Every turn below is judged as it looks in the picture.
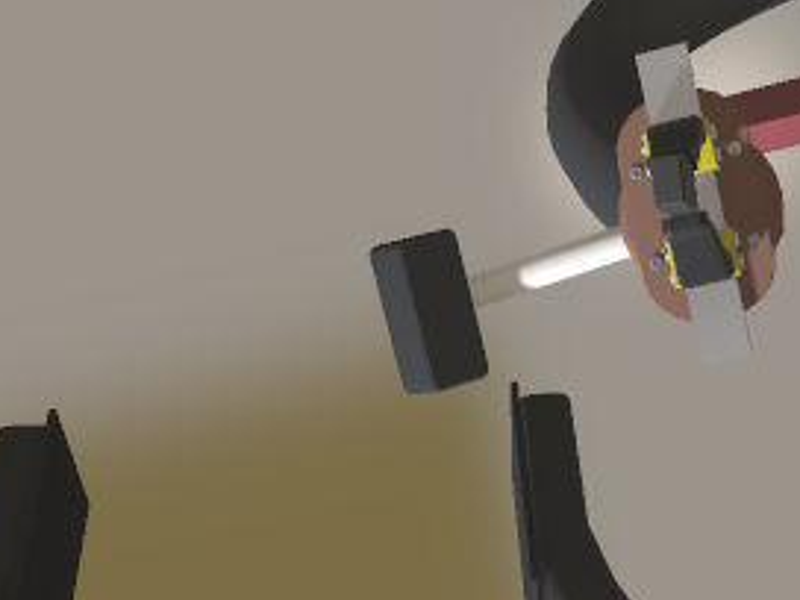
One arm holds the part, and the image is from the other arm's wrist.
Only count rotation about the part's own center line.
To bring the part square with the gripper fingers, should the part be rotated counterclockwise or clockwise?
Counterclockwise
